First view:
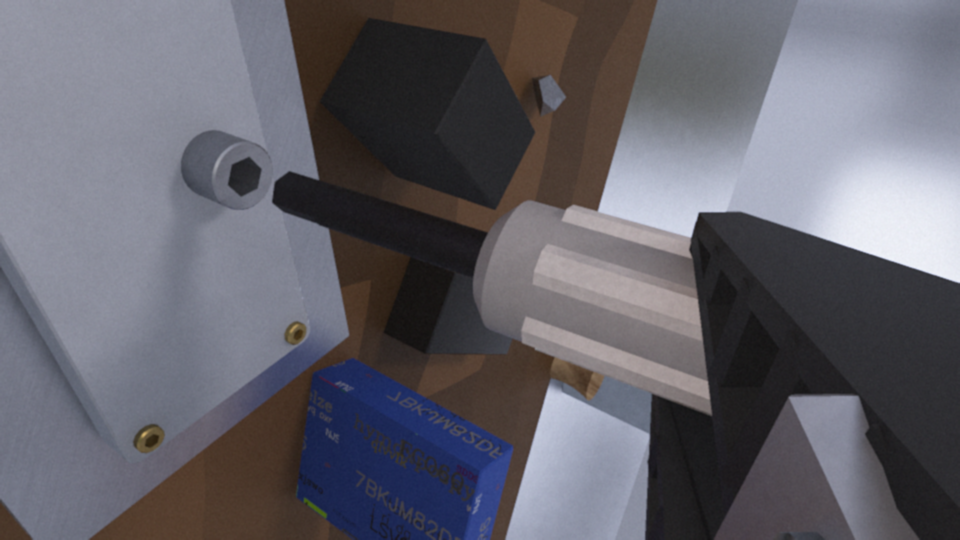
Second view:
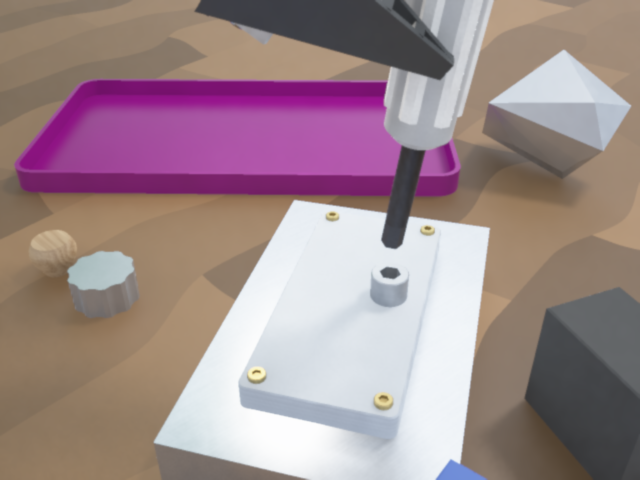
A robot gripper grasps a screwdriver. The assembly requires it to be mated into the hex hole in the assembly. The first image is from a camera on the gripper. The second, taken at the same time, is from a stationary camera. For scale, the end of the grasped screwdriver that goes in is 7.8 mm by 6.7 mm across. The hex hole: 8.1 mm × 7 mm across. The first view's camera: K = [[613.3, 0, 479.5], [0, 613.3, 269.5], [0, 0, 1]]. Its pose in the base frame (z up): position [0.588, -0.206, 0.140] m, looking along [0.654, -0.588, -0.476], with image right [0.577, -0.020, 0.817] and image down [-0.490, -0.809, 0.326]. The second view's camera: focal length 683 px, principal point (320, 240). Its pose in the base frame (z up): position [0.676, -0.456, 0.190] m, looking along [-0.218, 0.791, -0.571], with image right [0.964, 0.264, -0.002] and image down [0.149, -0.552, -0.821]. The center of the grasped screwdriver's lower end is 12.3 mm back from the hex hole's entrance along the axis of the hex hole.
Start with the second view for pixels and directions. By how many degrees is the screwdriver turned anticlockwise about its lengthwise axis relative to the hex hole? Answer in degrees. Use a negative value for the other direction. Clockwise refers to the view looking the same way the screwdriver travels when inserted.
5
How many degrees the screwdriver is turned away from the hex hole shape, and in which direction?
5° counterclockwise
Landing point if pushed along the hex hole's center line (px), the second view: (389, 271)
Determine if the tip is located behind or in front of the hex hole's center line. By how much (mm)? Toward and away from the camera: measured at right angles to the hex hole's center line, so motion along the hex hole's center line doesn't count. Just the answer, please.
0.8 mm behind
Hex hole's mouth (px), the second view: (390, 272)
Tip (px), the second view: (391, 243)
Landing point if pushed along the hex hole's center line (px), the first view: (242, 174)
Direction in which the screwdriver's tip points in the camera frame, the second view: [-0.11, 0.77, 0.63]
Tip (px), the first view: (284, 191)
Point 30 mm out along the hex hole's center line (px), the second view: (395, 201)
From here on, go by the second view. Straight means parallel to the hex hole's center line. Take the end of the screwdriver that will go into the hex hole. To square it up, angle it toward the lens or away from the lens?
Toward the lens
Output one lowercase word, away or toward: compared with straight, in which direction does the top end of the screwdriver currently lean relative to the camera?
toward
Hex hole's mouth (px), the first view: (245, 176)
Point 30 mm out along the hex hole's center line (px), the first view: (355, 221)
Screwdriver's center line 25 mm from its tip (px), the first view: (398, 228)
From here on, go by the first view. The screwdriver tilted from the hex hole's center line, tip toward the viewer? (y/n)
Yes
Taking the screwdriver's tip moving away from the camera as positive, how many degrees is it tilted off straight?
-8°
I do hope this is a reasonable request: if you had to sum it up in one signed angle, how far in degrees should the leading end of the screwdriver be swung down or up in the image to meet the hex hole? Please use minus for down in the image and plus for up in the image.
+3°
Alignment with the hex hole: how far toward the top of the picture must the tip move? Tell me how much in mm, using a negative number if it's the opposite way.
-0.3
